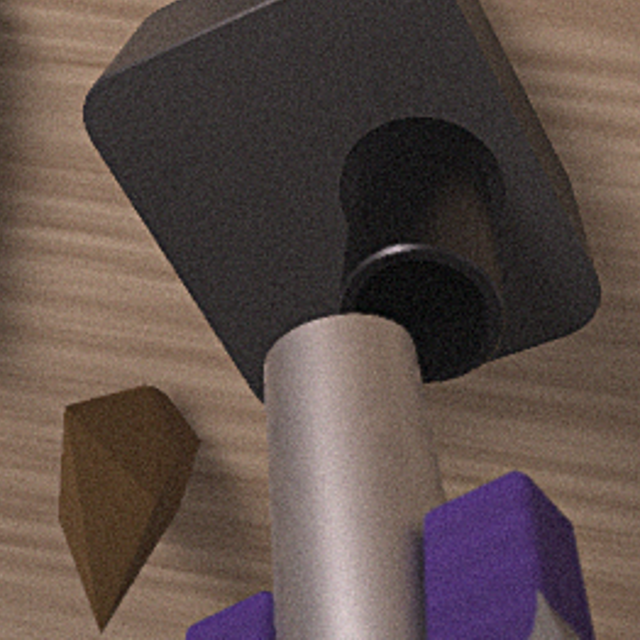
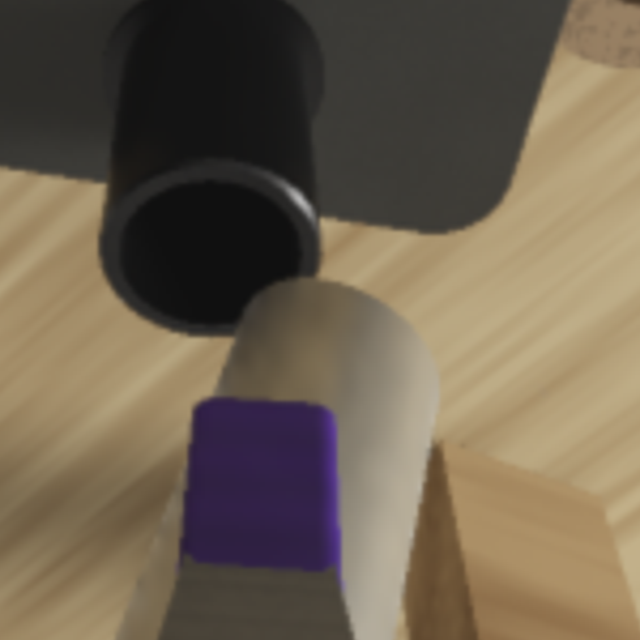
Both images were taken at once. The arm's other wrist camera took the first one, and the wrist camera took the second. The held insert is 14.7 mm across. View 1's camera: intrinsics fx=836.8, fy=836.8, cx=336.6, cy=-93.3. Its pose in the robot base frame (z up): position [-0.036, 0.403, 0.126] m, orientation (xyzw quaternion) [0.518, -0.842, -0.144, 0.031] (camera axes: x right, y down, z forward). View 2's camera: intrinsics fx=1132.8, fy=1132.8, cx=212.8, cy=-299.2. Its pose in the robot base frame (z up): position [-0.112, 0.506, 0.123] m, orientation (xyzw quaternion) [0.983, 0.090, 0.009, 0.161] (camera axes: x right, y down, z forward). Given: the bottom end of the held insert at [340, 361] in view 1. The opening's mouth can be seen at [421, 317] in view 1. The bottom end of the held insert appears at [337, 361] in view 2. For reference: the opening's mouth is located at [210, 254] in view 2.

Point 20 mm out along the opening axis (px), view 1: [420, 484]
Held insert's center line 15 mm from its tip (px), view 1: [362, 539]
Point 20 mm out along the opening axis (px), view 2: [206, 488]
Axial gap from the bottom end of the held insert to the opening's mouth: 12.7 mm
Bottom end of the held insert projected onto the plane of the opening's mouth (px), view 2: [323, 228]
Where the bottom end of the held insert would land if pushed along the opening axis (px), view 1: [350, 271]
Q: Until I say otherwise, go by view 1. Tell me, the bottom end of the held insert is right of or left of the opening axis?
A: Left
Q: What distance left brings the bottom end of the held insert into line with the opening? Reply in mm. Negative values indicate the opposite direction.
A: -8.1
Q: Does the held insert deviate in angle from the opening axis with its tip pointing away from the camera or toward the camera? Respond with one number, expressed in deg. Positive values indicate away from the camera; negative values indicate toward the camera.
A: -15
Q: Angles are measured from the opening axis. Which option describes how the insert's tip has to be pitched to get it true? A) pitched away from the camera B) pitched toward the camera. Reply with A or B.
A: A
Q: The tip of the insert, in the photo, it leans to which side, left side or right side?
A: left
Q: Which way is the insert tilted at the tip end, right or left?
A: Left
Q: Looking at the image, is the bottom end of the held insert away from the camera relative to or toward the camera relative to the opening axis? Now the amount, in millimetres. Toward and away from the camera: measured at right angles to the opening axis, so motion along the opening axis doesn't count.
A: 5.4 mm toward
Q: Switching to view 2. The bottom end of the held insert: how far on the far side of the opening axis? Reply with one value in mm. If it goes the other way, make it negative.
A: -2.4
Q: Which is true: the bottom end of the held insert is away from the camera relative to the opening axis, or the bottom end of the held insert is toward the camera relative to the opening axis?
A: Toward
